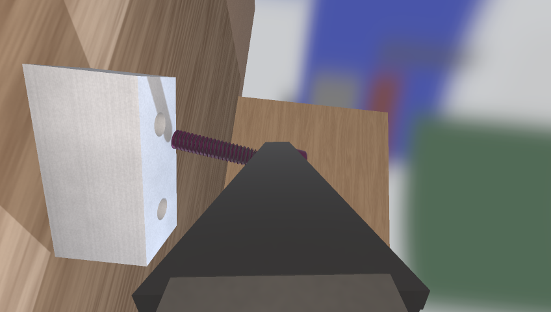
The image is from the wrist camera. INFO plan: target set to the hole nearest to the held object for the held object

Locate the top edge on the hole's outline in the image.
[161, 112]
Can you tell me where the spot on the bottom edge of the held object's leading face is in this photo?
[173, 148]
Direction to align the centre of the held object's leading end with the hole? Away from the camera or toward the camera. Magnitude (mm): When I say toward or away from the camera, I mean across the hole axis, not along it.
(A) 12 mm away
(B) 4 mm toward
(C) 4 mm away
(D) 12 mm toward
D
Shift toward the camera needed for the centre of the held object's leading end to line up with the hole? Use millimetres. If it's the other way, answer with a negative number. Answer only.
12
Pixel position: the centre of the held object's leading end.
[175, 139]
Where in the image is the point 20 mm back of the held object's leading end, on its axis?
[214, 148]
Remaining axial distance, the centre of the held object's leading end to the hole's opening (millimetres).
3 mm
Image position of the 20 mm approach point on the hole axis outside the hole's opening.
[204, 129]
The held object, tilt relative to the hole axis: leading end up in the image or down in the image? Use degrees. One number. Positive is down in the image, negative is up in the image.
-8
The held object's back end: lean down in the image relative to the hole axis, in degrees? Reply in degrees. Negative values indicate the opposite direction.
8
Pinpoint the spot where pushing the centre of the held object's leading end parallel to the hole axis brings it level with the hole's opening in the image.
[170, 138]
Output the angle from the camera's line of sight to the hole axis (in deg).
65
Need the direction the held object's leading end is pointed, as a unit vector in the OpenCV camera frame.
[-0.97, -0.24, -0.02]
